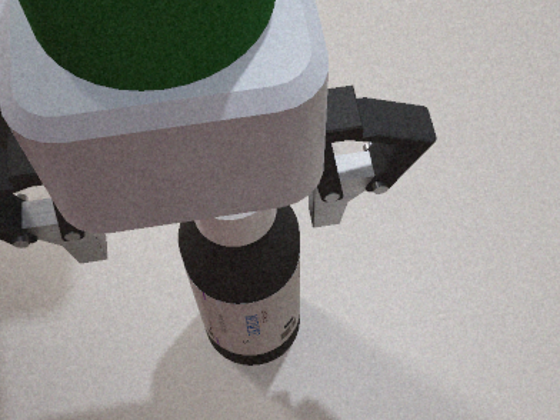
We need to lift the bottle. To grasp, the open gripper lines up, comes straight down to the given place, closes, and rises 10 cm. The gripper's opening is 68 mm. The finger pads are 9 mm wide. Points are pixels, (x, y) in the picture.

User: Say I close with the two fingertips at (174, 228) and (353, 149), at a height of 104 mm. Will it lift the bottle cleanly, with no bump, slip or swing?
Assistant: Yes.
